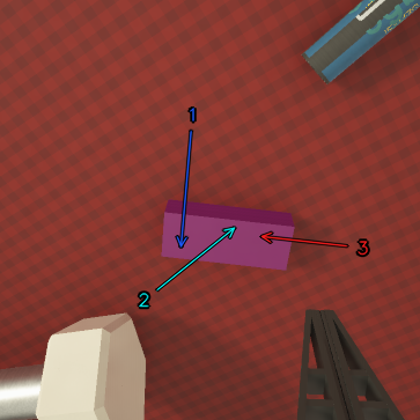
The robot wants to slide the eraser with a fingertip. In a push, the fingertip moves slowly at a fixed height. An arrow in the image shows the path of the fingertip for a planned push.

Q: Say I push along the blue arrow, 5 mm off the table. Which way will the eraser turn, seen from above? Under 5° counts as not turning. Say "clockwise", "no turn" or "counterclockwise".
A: counterclockwise
